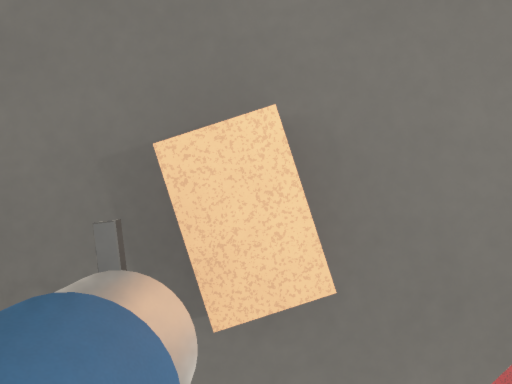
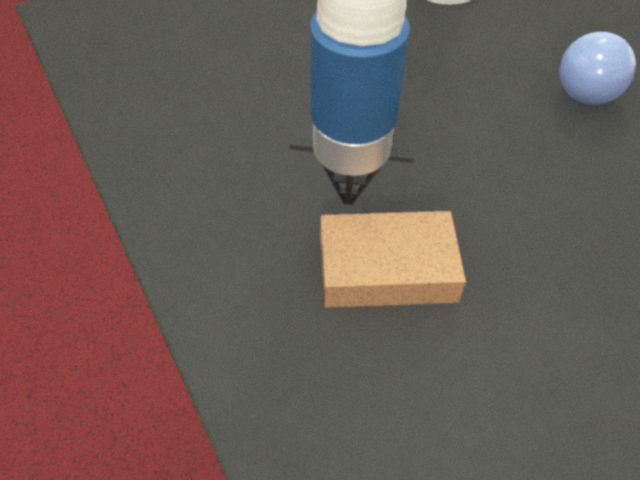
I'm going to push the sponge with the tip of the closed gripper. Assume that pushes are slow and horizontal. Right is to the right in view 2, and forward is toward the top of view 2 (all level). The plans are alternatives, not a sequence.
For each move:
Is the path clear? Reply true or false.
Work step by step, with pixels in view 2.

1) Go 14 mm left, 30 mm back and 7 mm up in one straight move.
Path of the gripper's tip: (348, 202) to (331, 225)
Height above the table: 18 mm to 25 mm
After 21 mm, a finger hits the sponge at (346, 214).
Answer: false

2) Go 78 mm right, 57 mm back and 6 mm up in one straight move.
Path of the gripper's tip: (348, 202) to (451, 255)
Height above the table: 18 mm to 24 mm
After 28 mm, a finger hits the sponge at (386, 213).
Answer: false

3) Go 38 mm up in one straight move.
Path of the gripper's tip: (348, 202) to (350, 171)
Height above the table: 18 mm to 55 mm
Nothing is in the way.
Answer: true

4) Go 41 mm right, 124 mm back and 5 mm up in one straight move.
Path of the gripper's tip: (348, 202) to (411, 332)
Height above the table: 18 mm to 23 mm
After 19 mm, a finger hits the sponge at (366, 214).
Answer: false
